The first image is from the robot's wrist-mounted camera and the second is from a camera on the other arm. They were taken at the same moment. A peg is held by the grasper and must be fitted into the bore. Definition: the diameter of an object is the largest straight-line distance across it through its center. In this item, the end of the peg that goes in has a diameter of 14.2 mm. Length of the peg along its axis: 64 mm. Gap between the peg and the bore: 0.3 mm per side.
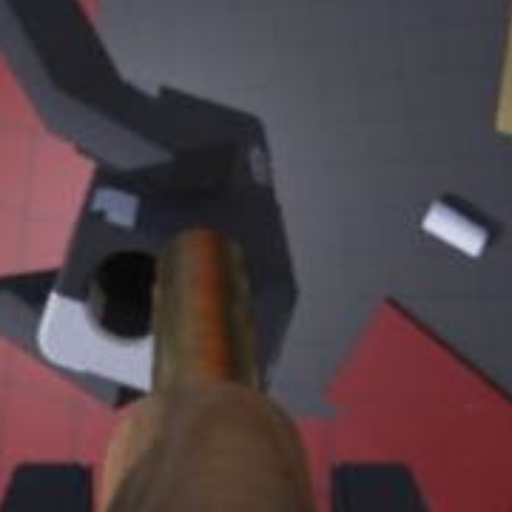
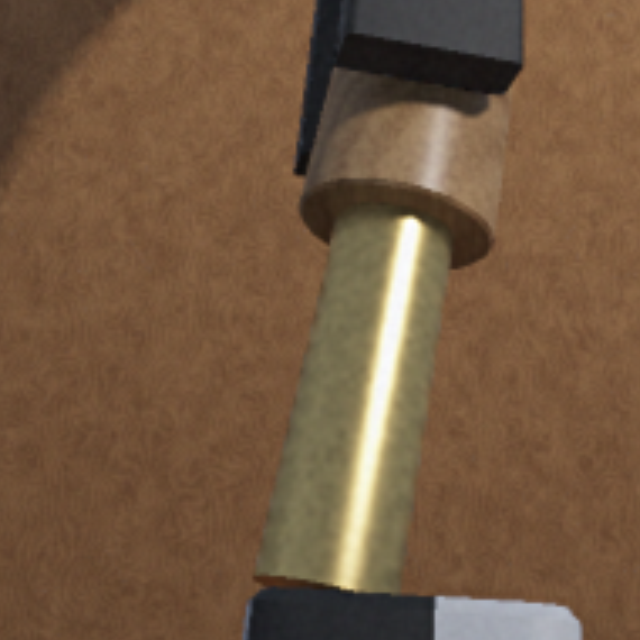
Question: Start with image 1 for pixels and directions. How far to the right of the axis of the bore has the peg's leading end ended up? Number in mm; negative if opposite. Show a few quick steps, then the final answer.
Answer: Leading end at [200, 270], bore at [131, 297]
Gap along the axis ≈ 1.0 mm
Pushed straight in, it lands at [200, 267]
Its miss has a component of 66.0 px right
Scale that way ≈ 6.22 px/mm
Offset = 66.0 / 6.22 = 10.6 mm
Final answer: +10.6
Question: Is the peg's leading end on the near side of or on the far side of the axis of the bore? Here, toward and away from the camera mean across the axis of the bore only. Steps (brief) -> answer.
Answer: Image 1: leading end at [200, 270], bore at [131, 297]
Image 2: leading end at [325, 594], bore at [402, 605]
Let g be the gap along the axis, d the offset away from image 1's camera, and s the offset to the right in image 1
s ≈ 10.6 mm
In image 1 it looks -5.4 mm out along the axis: 0.48 g + 0.88 d - 0.06 s = -5.4
In image 2 it looks 0.4 mm out along the axis: 1.0 g - 0.01 d - 0.06 s = 0.4
Solving: g = 1.0 mm, d = -5.9 mm
Final answer: near side
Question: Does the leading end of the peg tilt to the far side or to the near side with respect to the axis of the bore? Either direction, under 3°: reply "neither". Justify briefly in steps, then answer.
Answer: If it were straight, the peg would be seen about 27° from end-on
It's seen about 34° from end-on
Its back end leans 34 - 27 = 7° to the far side, so its leading end points to the near side
Final answer: near side
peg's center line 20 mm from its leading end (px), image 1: [203, 361]
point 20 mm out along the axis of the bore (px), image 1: [118, 375]
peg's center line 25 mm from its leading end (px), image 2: [375, 331]
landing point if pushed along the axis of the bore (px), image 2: [323, 607]
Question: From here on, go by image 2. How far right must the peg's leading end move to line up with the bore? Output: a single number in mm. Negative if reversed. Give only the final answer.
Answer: +7.0
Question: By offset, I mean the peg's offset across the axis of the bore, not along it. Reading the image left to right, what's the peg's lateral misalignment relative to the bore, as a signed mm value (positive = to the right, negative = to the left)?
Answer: -7.0 mm
